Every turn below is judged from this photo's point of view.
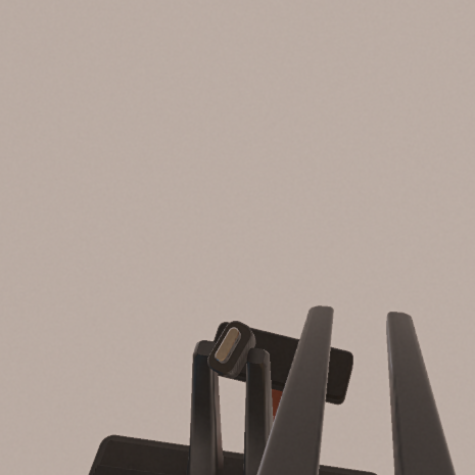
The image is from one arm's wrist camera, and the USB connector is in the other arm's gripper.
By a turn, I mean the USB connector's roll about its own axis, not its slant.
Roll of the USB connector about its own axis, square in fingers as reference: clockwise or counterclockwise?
Clockwise

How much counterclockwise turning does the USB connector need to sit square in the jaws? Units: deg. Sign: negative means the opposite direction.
+18
